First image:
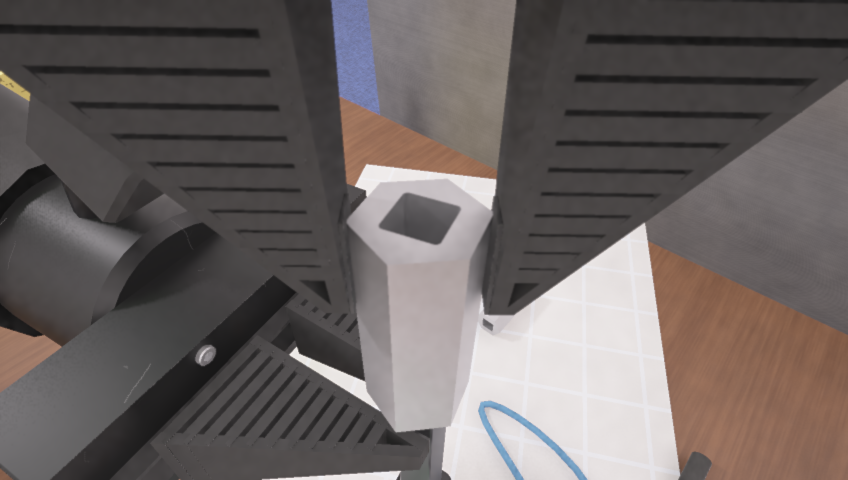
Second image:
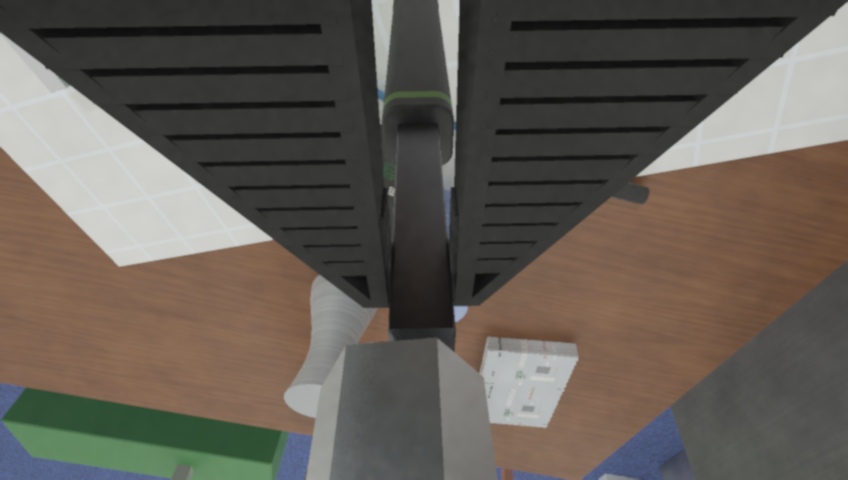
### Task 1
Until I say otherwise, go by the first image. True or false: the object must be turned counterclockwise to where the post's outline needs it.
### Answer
False
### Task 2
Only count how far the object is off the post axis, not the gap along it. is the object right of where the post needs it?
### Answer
no
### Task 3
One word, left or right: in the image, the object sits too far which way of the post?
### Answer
left
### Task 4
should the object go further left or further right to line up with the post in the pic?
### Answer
further right
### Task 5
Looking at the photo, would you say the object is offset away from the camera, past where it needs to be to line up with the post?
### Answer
No
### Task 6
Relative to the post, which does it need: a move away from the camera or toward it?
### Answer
away
